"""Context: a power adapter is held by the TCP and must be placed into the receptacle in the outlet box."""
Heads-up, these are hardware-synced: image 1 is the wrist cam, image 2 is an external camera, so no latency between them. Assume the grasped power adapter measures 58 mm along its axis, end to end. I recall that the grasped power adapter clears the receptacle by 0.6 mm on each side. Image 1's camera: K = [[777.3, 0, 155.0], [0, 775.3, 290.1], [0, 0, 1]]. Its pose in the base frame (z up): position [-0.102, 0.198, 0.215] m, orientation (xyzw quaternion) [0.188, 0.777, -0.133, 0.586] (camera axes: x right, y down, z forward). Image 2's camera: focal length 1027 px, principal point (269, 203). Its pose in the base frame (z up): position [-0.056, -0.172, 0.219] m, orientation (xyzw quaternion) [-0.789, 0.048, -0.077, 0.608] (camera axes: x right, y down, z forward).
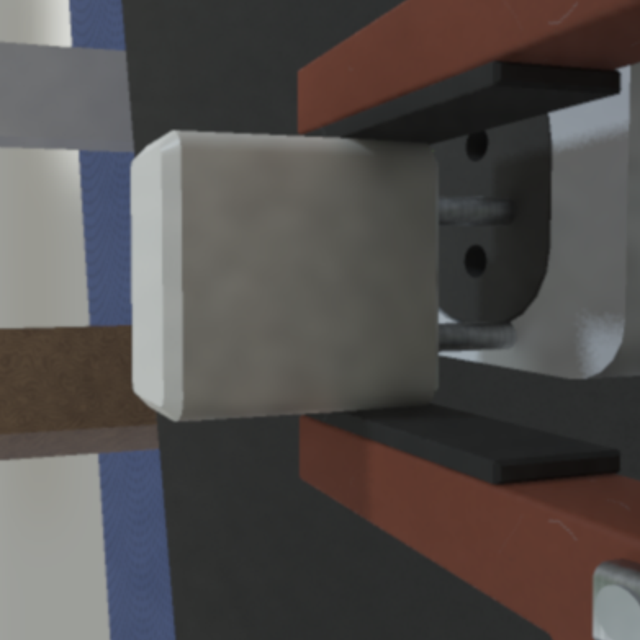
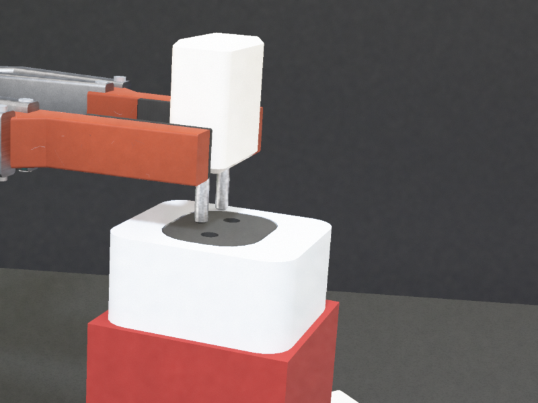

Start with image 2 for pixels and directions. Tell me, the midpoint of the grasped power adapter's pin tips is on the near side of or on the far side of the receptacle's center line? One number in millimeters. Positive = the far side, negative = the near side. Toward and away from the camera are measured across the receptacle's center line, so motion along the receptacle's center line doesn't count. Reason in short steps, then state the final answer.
Image 2: leading end at (211, 215), receptacle at (220, 227)
Image 1: leading end at (508, 273), receptacle at (476, 203)
Let g be the gap along the axis, d the offset away from image 2's camera, and s the offset to the right in image 2
s ≈ -3.3 mm
In image 2 it looks 3.8 mm out along the axis: 0.96 g + 0.27 d = 3.8
In image 1 it looks 10.7 mm across the axis (down is positive): 0.9 d + 0.44 s = 10.7
Solving: g = 0.2 mm, d = 13.5 mm
So: 13.5

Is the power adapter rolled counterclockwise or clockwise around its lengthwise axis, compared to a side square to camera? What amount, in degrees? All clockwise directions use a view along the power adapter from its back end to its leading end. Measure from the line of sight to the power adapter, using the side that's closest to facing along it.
Clockwise, 20 degrees
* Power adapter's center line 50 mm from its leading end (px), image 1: (201, 276)
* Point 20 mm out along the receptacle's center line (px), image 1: (367, 200)
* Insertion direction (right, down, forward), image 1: [0.96, -0.01, 0.28]
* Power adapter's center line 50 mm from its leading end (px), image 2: (219, 63)
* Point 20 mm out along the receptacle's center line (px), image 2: (224, 165)
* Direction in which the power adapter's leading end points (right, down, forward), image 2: [-0.06, 0.97, 0.25]
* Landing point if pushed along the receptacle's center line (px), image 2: (211, 215)
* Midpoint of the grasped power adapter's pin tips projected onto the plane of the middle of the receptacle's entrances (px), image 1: (509, 273)
